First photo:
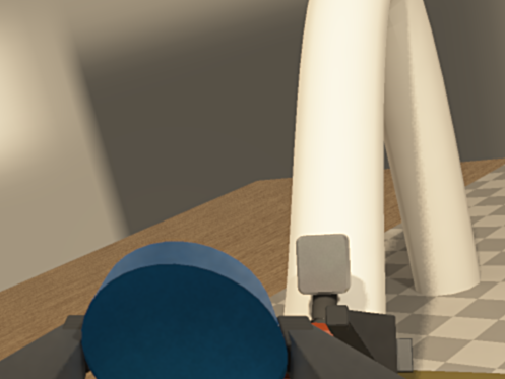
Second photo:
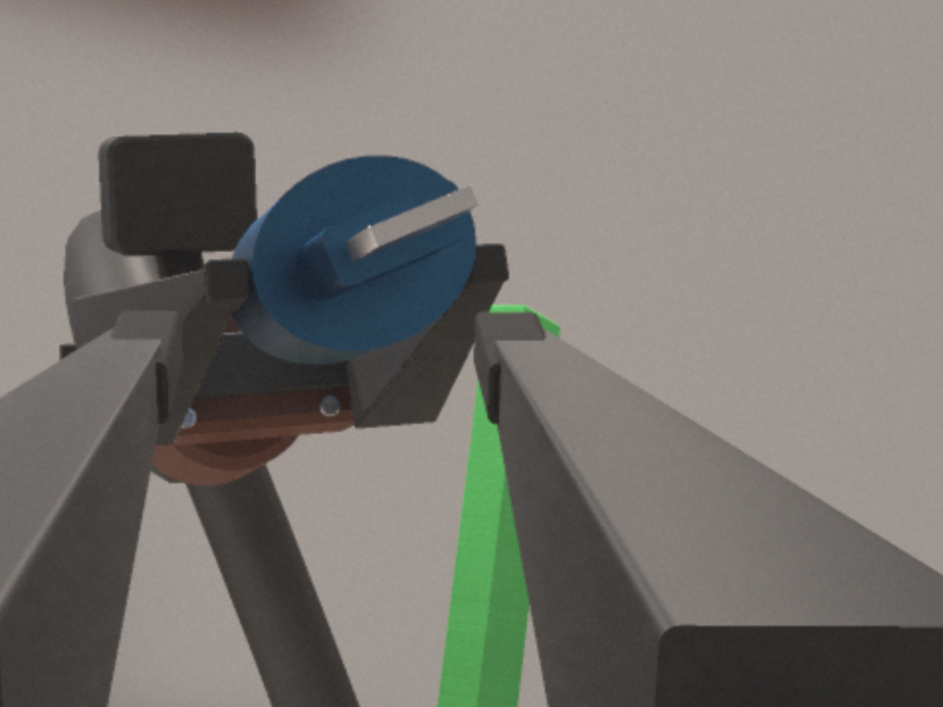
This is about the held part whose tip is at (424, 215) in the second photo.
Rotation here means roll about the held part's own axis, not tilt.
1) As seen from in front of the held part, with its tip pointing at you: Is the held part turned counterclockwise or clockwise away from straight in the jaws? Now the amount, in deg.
counterclockwise, 19°
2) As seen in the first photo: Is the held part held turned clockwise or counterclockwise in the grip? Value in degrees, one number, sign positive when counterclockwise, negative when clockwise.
-19
